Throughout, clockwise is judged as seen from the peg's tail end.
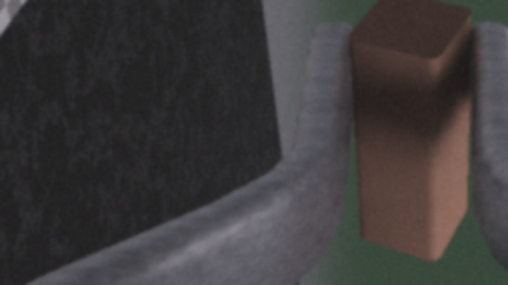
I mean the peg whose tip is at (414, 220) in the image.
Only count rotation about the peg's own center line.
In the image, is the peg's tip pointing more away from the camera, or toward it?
away
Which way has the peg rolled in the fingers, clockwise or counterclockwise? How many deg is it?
23° clockwise
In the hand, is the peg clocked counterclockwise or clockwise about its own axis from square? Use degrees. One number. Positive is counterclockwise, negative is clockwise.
-23
